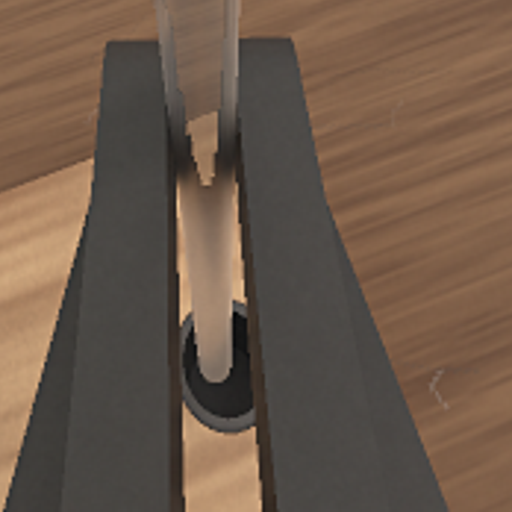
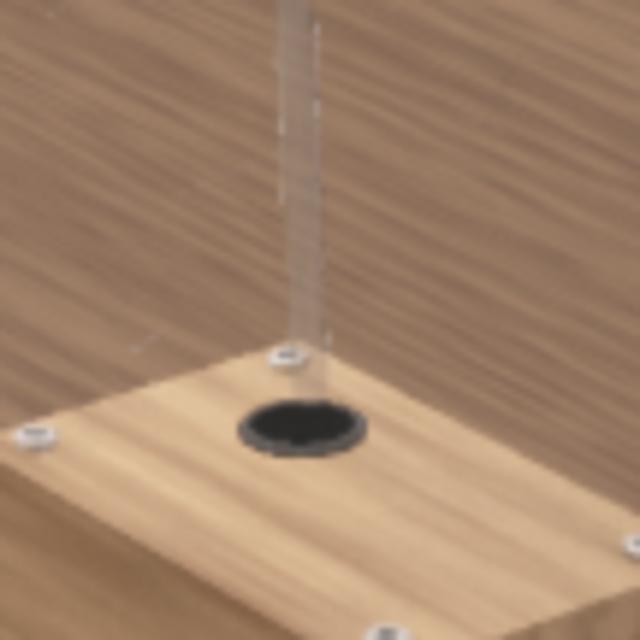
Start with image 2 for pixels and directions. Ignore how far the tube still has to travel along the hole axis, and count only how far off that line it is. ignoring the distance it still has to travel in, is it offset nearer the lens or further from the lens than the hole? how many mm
nearer the lens, 1 mm
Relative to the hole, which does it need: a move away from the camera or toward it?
away
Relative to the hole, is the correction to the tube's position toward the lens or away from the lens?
Away from the lens
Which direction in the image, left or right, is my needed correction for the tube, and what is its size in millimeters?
Left, 1 mm
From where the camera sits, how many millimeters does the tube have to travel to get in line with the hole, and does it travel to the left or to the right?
1 mm, to the left
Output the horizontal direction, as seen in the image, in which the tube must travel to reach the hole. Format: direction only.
left
